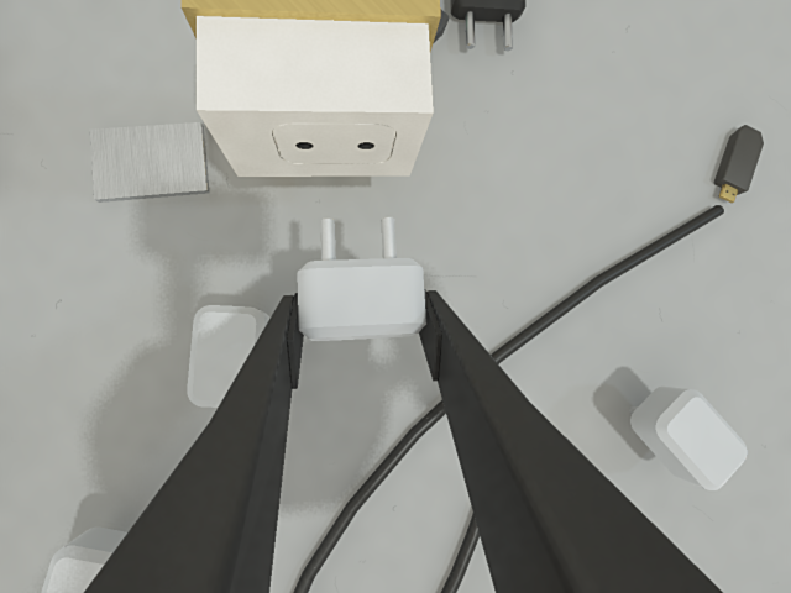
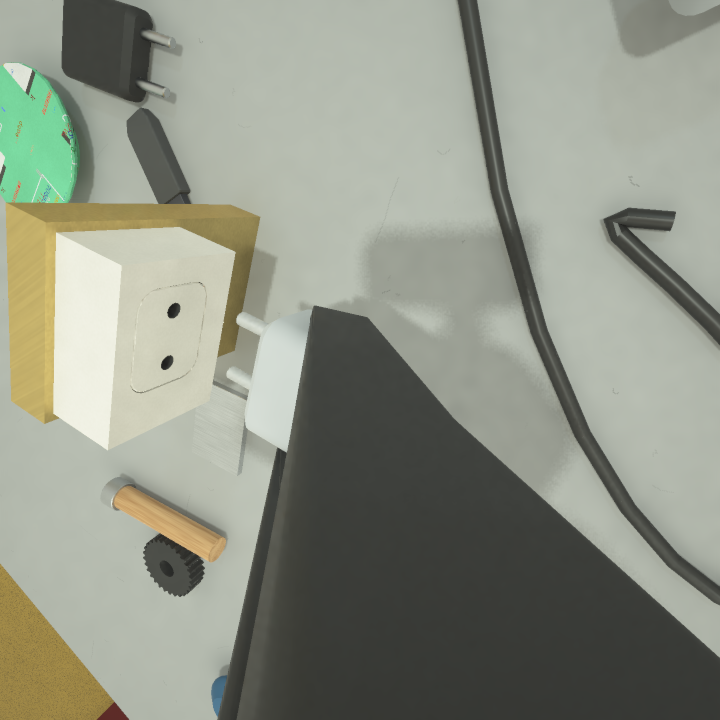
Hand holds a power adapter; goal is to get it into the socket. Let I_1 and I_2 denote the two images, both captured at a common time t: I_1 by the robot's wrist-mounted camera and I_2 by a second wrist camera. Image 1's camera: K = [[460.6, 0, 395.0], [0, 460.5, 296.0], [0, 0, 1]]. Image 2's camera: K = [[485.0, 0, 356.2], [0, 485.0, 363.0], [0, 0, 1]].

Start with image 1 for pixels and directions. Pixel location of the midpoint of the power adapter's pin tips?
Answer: (357, 218)
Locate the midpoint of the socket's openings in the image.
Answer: (335, 145)
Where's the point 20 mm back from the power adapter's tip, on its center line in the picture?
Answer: (360, 281)
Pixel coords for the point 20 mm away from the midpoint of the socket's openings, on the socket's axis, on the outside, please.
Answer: (337, 208)
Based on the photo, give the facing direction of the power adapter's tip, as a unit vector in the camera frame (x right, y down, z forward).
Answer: [-0.05, -0.99, 0.13]
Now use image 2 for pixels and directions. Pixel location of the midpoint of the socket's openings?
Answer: (170, 337)
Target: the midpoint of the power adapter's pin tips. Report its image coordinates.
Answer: (235, 345)
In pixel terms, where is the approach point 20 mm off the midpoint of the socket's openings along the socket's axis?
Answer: (217, 363)
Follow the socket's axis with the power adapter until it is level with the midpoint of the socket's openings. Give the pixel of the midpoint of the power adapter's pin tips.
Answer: (182, 317)
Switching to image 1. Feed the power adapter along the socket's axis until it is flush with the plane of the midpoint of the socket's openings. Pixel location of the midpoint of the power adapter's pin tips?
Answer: (355, 151)
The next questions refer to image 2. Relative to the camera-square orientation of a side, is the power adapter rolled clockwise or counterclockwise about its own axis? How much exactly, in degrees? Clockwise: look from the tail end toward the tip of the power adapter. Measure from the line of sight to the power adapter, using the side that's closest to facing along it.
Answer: 31° counterclockwise
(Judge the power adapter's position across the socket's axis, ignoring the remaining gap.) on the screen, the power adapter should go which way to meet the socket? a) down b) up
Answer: a
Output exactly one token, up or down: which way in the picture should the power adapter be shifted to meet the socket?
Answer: down
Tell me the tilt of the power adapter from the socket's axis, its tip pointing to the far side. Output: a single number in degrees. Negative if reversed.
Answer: 1
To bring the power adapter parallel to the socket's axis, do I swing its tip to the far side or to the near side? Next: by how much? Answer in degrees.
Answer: 1° to the near side
